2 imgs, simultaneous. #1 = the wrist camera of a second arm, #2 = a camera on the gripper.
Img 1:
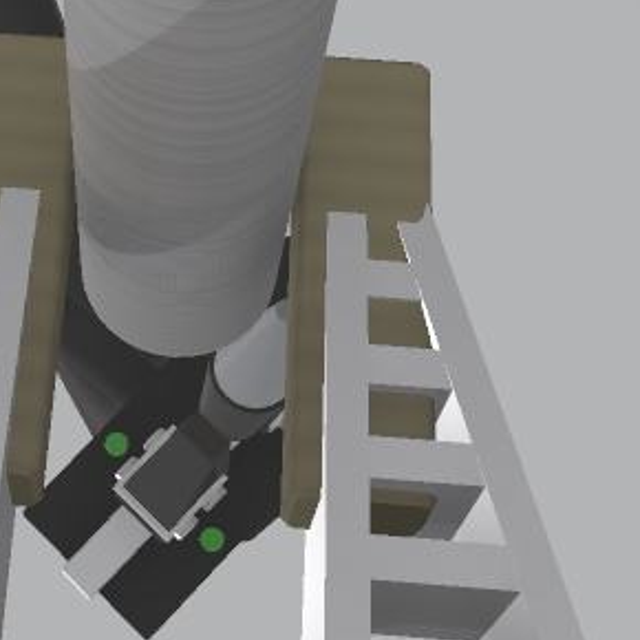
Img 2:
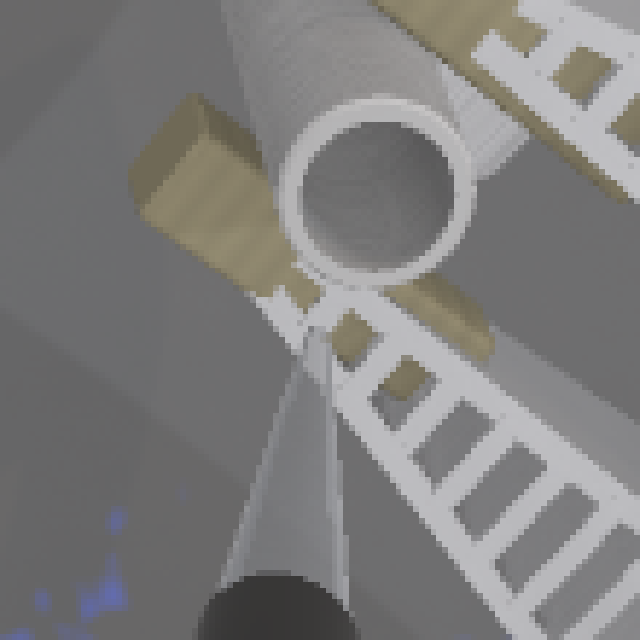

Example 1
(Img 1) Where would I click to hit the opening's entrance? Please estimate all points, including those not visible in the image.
(178, 266)
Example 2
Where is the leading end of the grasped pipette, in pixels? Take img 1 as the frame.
(286, 310)
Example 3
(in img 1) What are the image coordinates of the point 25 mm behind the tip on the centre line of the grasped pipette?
(269, 341)
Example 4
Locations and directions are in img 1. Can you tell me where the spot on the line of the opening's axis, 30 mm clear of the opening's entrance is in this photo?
(170, 384)
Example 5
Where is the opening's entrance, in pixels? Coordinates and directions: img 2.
(377, 198)
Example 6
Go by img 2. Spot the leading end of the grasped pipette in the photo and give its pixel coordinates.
(317, 337)
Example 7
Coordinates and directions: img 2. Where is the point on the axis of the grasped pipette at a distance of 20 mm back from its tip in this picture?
(304, 441)
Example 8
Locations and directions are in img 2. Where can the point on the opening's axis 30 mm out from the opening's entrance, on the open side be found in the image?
(443, 405)
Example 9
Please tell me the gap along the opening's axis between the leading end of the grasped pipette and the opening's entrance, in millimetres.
7 mm
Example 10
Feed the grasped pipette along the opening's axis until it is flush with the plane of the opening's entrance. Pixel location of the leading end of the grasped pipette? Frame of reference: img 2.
(304, 289)
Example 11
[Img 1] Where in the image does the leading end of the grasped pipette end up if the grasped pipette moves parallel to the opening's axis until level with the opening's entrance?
(294, 278)
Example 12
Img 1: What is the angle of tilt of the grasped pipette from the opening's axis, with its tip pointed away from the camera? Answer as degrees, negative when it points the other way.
-14
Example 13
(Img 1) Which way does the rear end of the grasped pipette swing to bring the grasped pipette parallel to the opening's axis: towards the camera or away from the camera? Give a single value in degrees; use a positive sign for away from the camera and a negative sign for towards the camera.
-14
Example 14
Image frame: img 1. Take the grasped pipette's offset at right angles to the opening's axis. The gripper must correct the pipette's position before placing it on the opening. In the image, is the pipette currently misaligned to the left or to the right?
To the right
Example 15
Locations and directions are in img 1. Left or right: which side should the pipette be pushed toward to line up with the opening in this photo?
left
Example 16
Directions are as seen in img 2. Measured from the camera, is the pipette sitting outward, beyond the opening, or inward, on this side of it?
Outward
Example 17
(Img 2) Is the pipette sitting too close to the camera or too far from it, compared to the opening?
Too far
